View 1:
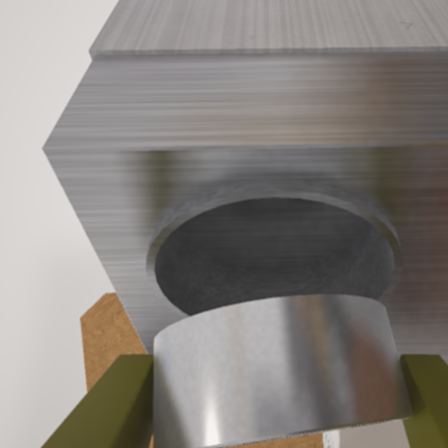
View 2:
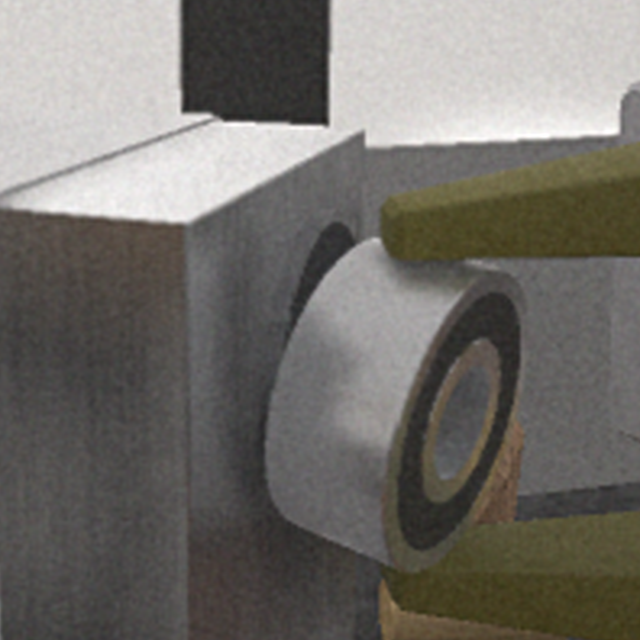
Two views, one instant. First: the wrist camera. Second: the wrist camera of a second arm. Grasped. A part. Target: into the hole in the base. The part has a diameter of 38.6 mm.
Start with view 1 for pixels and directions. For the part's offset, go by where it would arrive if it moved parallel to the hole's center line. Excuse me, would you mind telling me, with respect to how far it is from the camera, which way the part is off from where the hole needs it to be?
Too far from the camera
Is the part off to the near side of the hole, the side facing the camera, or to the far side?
far
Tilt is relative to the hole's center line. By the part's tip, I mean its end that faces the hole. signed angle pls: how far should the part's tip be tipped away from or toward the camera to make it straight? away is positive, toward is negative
+14°
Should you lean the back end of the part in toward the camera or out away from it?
toward
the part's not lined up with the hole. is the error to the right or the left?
to the left
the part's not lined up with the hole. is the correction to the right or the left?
to the right
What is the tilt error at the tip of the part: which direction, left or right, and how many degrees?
Left, 6°
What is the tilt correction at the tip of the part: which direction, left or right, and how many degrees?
Right, 6°
